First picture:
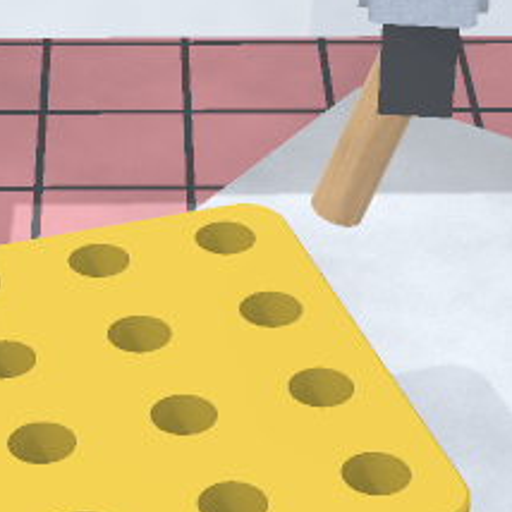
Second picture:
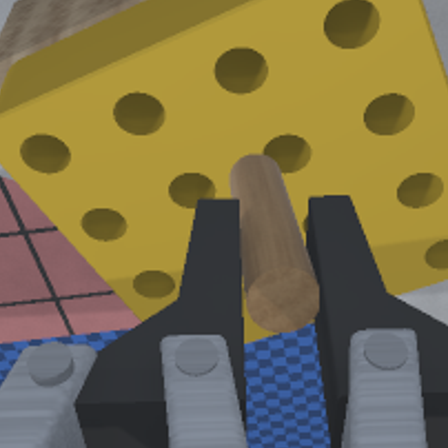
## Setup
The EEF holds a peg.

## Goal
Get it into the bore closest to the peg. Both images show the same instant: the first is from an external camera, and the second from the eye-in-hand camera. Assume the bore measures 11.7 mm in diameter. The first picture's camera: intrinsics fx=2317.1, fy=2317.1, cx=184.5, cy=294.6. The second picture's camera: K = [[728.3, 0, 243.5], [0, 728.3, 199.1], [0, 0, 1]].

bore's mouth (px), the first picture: [321, 387]
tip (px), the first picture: [336, 208]
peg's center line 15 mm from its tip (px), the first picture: [370, 138]
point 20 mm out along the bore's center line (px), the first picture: [325, 293]
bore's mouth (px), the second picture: [241, 71]
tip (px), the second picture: [255, 178]
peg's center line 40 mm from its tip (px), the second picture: [281, 289]
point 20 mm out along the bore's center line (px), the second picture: [244, 124]
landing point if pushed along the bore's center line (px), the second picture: [247, 66]
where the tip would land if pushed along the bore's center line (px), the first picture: [327, 392]

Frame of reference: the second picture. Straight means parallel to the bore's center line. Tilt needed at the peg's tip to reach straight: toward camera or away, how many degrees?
Toward, 19°

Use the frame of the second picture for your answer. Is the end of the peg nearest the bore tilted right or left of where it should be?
left

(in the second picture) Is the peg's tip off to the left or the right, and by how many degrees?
The left, 3°
